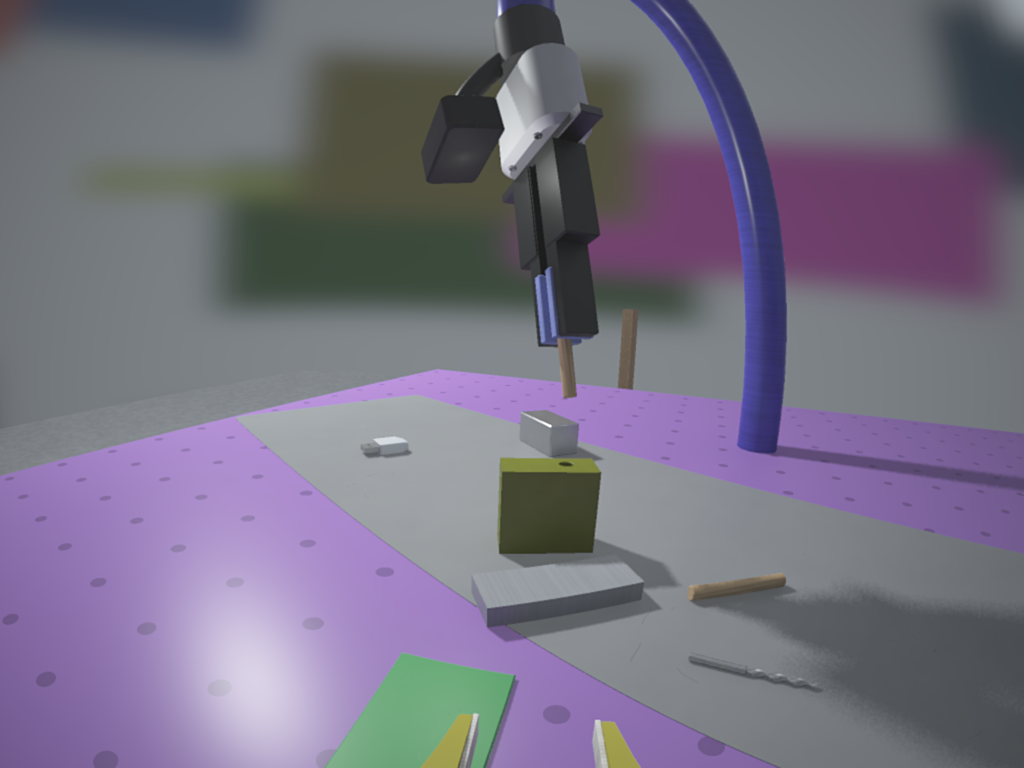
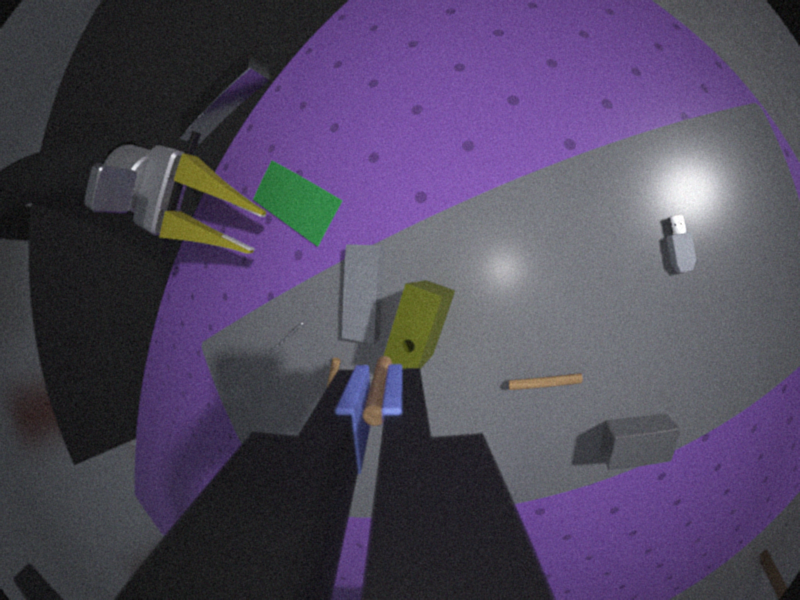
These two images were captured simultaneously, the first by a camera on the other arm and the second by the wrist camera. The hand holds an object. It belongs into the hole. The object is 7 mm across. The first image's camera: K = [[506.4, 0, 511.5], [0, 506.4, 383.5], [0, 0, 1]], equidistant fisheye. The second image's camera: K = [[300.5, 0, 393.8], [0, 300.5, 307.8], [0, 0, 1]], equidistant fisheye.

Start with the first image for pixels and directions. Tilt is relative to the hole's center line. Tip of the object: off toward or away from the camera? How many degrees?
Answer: Toward, 17°

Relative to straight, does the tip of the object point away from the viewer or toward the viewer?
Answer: toward

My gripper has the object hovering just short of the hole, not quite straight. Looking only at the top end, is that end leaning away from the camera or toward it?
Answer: Away from the camera.

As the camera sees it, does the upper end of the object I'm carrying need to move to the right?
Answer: Yes

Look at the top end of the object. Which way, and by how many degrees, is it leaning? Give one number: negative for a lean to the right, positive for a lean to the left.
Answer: +9°

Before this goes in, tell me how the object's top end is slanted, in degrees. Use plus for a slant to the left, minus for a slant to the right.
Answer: +9°
